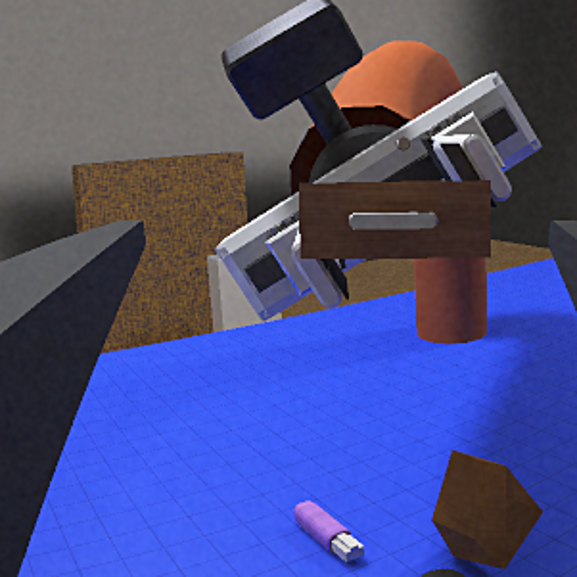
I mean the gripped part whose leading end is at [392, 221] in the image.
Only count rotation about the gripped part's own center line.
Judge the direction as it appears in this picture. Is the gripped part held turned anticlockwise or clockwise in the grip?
clockwise
